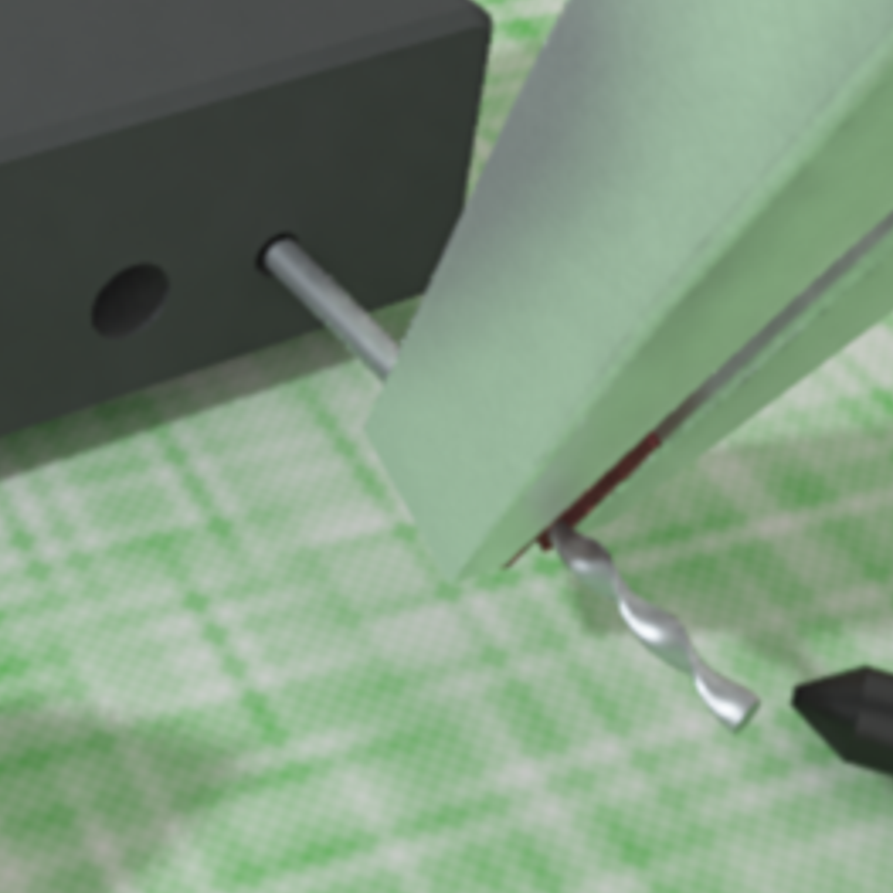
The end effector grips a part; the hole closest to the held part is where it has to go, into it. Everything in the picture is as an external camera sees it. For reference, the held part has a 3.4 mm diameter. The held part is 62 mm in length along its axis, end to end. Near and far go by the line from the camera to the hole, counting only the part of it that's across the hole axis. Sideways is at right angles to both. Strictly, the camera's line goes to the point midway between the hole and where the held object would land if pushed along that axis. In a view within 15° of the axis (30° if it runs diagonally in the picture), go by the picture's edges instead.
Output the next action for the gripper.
It's lined up and straight, so slide it straight in.
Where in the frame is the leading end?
(279, 253)
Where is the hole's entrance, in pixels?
(277, 254)
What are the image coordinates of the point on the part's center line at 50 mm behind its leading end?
(638, 610)
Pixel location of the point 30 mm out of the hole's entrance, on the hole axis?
(476, 452)
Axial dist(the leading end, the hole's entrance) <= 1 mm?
yes
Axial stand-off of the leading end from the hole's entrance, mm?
0.2 mm
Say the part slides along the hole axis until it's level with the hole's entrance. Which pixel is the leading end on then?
(278, 252)
